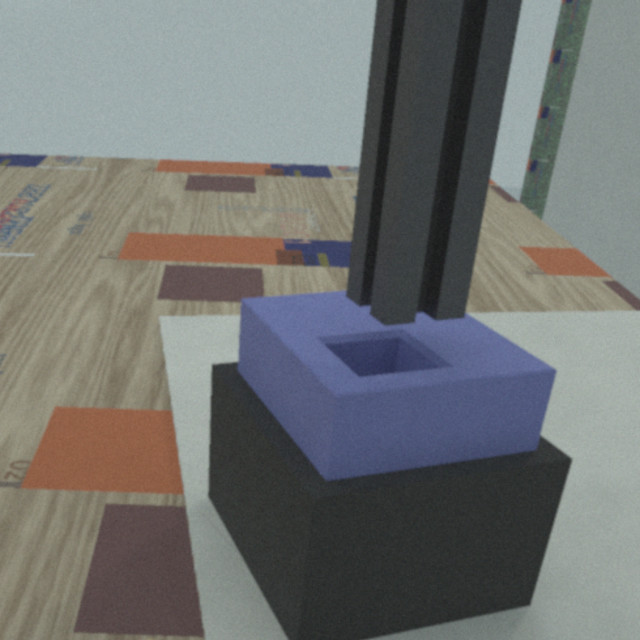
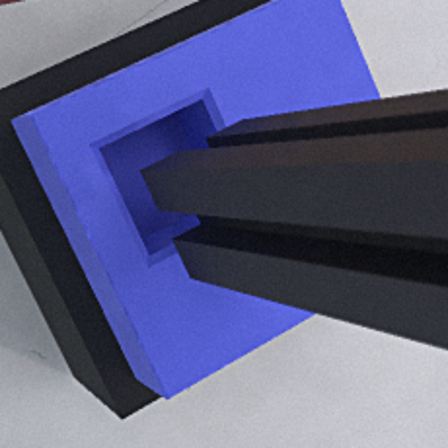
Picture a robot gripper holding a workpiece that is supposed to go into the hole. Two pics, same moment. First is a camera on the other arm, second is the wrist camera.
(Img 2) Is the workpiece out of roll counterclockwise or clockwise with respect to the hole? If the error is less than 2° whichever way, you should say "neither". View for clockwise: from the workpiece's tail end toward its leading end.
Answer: neither
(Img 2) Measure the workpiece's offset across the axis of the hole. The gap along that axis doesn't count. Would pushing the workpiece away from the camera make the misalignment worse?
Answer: Yes
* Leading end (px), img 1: (403, 306)
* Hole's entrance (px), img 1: (382, 351)
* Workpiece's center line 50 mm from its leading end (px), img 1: (437, 67)
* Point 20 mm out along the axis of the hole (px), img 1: (394, 267)
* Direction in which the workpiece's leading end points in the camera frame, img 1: [-0.02, 0.86, 0.51]
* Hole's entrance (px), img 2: (178, 176)
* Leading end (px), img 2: (216, 198)
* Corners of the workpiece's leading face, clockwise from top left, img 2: (139, 170), (242, 119), (289, 224), (190, 278)
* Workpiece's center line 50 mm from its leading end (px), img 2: (351, 204)
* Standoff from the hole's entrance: 10 mm
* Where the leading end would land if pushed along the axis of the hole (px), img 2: (197, 197)
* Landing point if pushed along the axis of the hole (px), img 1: (397, 347)
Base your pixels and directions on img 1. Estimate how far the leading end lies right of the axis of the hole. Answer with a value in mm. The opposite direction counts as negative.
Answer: 3
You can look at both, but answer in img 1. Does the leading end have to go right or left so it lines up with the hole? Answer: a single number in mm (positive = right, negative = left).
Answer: -3
